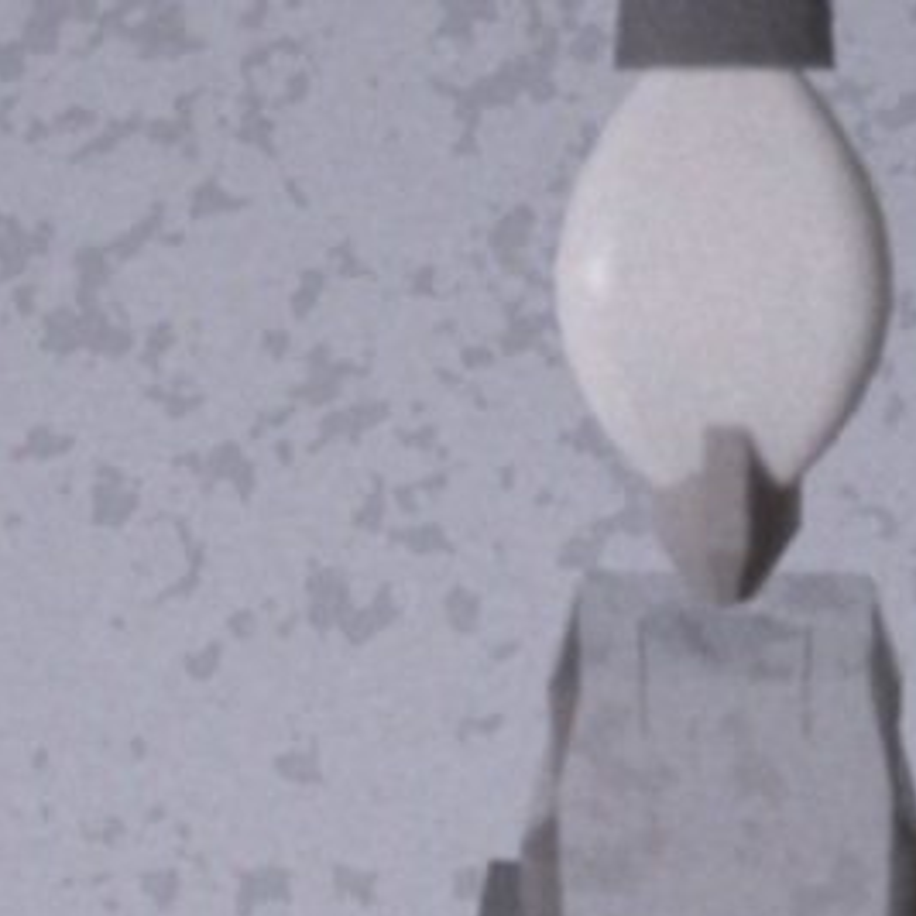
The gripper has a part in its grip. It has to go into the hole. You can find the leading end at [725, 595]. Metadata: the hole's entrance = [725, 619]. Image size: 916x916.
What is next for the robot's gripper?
It's lined up and straight, so guide it straight in.
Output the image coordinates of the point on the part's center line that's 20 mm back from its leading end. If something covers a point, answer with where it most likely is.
[725, 116]
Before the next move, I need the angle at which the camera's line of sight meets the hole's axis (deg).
73 degrees
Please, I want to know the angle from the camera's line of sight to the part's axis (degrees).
74 degrees
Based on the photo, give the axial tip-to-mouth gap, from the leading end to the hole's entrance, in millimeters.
1 mm
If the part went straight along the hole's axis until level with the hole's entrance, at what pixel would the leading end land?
[725, 619]
